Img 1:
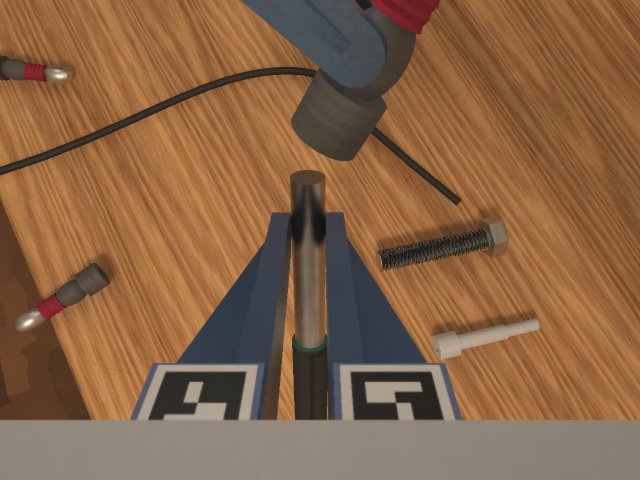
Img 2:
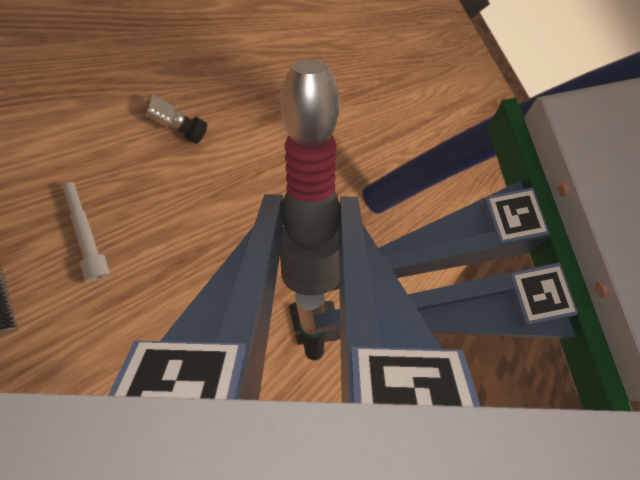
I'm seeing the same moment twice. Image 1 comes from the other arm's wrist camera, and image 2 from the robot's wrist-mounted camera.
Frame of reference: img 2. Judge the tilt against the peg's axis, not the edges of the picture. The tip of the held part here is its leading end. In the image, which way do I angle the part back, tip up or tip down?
Tip up

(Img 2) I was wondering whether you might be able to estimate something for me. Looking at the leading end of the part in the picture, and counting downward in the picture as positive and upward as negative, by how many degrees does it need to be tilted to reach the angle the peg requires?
-29°

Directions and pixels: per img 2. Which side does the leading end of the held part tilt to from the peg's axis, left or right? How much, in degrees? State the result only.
0 degrees

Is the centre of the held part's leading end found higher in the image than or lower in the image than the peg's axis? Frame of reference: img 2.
higher
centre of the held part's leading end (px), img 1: (323, 138)
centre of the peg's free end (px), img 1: (307, 177)
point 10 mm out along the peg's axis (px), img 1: (307, 140)
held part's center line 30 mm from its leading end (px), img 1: (390, 26)
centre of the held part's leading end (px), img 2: (311, 273)
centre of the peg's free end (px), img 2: (309, 295)
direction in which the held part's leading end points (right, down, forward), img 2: [0.00, 0.74, 0.67]
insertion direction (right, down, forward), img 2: [0.00, 0.32, 0.95]
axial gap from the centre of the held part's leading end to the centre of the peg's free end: 11.2 mm
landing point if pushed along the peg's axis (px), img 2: (312, 282)
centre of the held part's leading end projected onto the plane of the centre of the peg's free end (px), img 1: (323, 179)
